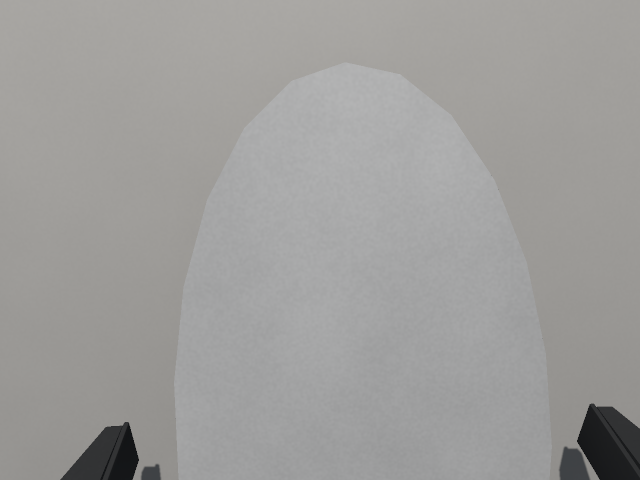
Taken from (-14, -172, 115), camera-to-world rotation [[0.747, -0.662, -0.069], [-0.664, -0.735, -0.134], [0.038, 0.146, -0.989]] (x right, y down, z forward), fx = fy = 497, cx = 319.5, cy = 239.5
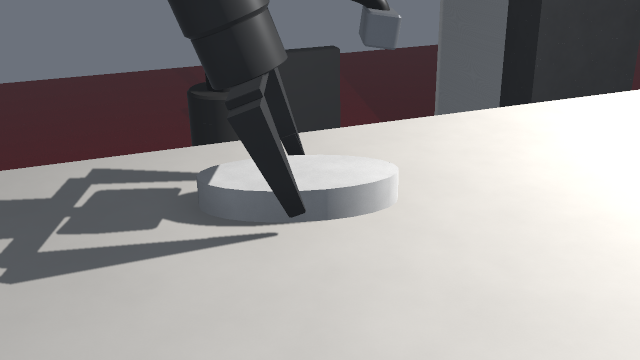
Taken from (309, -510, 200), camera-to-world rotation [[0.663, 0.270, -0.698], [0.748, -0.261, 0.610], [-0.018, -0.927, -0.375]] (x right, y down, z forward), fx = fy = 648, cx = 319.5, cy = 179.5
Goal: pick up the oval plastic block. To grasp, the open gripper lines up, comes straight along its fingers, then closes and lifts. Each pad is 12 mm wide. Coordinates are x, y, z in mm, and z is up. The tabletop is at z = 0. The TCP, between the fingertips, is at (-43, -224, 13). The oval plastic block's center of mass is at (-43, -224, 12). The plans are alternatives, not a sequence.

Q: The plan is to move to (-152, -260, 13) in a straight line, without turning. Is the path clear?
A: No.

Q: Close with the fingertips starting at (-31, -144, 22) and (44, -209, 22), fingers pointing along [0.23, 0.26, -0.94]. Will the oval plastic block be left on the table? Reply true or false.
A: true

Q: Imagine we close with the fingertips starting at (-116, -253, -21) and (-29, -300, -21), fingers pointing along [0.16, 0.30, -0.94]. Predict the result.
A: A finger hits the table on the way in.

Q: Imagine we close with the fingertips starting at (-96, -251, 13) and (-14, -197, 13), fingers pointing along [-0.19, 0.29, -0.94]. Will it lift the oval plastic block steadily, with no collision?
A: No.

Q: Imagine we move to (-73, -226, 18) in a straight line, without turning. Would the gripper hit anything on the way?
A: Yes

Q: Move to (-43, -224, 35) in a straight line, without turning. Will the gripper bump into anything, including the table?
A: No.

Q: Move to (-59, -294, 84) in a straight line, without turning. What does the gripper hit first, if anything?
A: Nothing

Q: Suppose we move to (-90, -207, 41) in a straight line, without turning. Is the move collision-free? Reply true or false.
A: false
